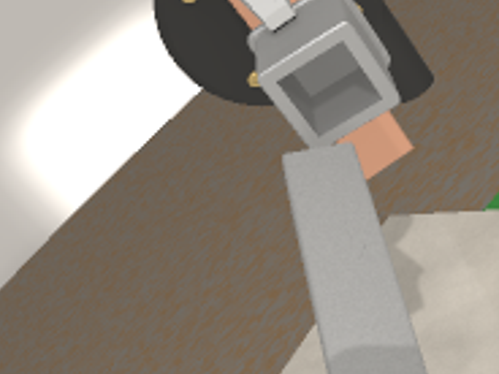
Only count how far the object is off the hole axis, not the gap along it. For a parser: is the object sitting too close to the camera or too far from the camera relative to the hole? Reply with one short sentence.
It is too far from the camera.

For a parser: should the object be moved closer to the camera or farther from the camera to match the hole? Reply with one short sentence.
It should be moved closer to the camera.

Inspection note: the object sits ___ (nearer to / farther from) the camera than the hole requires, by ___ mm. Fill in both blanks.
Farther from, 15 mm

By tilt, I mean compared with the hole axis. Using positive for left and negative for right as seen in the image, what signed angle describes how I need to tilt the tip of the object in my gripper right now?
-3°

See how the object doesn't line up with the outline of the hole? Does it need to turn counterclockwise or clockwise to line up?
counterclockwise

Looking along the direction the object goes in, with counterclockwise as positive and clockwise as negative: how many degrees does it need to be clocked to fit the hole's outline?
25°

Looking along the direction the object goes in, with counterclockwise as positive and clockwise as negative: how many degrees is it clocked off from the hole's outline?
-25°

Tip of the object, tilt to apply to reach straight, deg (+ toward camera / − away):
-10°

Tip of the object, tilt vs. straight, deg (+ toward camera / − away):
10°

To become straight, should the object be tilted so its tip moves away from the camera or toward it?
It should be tilted so its tip moves away from the camera.

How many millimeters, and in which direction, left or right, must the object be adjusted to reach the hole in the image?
6 mm, right

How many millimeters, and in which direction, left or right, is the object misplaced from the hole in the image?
6 mm, left
